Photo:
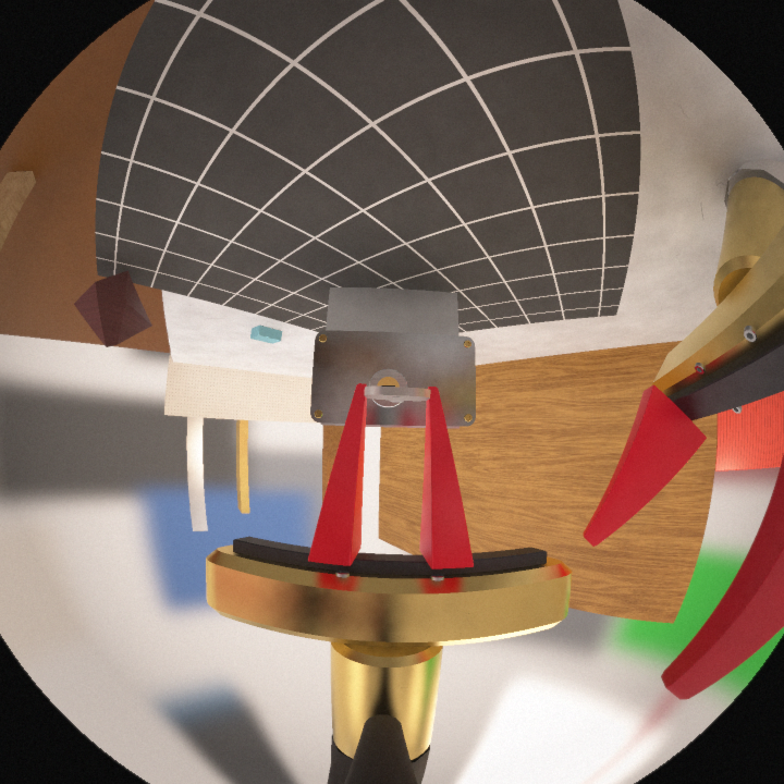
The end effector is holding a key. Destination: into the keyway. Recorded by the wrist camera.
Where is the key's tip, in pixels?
(395, 400)
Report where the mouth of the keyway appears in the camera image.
(388, 387)
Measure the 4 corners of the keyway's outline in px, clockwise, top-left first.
(381, 385), (395, 385), (395, 390), (381, 390)
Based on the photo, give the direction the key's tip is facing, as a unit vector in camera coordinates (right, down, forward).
[0.00, 0.10, 1.00]
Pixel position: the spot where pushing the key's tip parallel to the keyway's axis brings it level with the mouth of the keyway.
(394, 401)
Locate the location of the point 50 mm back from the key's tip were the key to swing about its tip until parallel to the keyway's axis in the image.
(404, 391)
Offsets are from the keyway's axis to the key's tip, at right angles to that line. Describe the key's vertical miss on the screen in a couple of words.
Too far down
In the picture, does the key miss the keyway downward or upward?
It misses downward in the picture.
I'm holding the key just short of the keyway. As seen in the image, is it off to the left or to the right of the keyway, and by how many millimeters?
To the right, 3.8 mm
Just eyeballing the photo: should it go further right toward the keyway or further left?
It should go further left.
